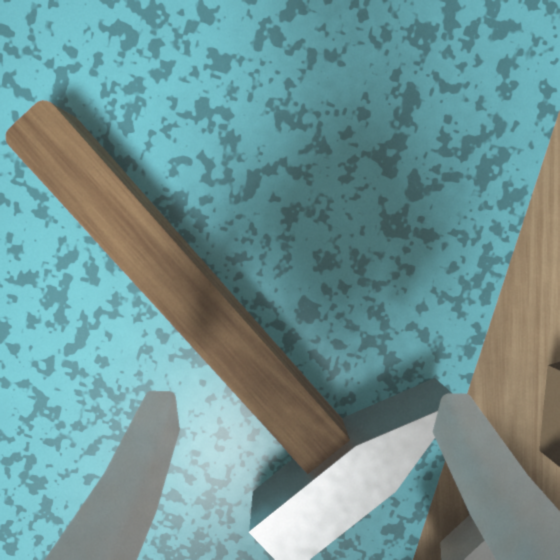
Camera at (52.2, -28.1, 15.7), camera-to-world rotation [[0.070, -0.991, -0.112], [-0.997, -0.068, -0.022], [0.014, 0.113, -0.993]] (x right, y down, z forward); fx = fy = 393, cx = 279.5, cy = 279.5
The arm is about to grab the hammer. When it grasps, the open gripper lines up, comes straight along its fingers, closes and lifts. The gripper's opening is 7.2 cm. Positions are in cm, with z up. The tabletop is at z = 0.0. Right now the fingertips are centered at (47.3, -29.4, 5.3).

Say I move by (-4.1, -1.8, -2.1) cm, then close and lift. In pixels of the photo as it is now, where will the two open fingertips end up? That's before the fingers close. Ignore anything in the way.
(242, 502) and (451, 503)

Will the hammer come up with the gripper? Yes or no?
No
